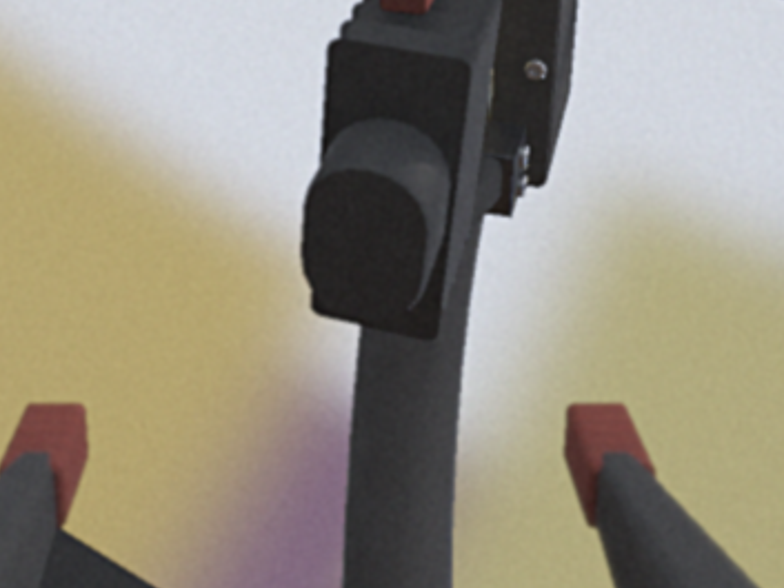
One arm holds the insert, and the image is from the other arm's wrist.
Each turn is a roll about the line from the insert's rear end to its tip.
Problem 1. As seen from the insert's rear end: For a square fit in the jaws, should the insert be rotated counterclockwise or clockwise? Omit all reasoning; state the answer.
Clockwise

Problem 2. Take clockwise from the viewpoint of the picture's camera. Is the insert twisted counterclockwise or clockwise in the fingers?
Clockwise
